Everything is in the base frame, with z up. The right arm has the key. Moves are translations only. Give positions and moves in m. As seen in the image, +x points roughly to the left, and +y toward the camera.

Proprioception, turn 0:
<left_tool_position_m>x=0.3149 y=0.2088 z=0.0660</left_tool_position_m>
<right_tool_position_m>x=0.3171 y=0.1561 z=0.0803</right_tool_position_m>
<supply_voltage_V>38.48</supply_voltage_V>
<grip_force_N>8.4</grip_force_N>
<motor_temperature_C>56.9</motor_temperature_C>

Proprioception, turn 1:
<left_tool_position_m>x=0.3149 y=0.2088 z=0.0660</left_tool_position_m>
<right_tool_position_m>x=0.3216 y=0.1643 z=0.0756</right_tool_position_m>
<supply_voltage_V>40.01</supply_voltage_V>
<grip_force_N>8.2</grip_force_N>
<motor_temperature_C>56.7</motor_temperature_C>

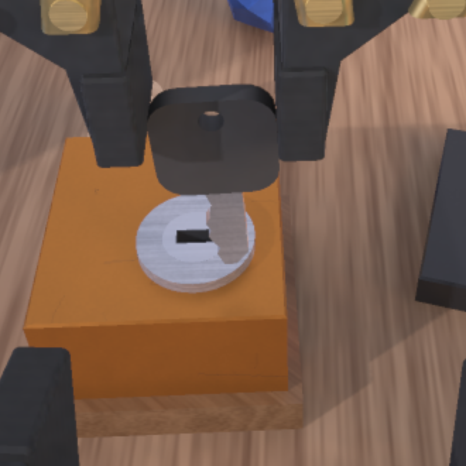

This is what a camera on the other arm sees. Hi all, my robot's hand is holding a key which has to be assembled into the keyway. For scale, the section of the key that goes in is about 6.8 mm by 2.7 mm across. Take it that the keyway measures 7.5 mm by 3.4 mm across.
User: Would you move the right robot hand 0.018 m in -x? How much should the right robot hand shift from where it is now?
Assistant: x=-0.0180 y=0.0000 z=0.0000
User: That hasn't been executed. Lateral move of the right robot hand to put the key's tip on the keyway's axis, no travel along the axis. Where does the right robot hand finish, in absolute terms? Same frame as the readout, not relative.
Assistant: x=0.3287 y=0.1532 z=0.0756
